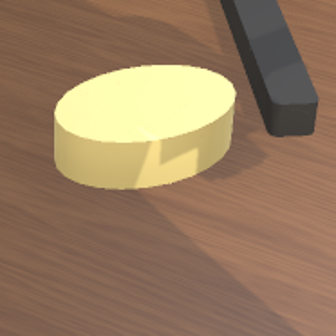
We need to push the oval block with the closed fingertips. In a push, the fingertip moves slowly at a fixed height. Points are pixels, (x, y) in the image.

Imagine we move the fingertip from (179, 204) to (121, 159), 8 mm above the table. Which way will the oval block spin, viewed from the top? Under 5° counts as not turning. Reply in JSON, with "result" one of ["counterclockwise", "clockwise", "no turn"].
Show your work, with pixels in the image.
In the image, it goes mostly left.
The center of mass is at (145, 125). Projected to the push's height, it's at (144, 133).
The push's line passes below the center of mass.
Pushing left, below the center of mass, turns it clockwise.
Answer: {"result": "clockwise"}
